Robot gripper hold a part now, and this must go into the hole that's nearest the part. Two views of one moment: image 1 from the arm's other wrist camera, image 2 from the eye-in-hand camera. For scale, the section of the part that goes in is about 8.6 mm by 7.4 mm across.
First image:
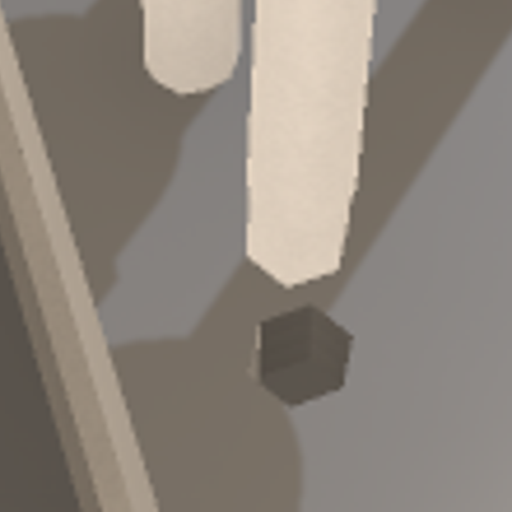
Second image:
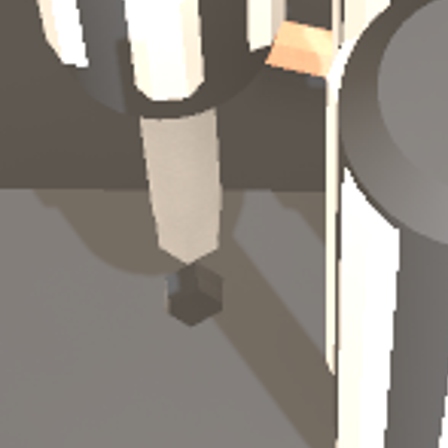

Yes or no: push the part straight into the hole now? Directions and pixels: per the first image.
No. Move the part 1 mm right. Then push it straight in.
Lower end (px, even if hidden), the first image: [297, 241]
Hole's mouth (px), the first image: [301, 355]
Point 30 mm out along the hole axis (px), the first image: [310, 177]
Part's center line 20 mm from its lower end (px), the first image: [307, 107]
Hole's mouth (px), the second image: [193, 293]
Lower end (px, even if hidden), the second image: [190, 233]
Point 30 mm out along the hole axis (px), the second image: [180, 202]
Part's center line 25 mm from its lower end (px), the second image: [181, 152]
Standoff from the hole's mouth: 19 mm
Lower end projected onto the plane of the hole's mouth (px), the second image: [197, 289]
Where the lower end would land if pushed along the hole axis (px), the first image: [292, 351]
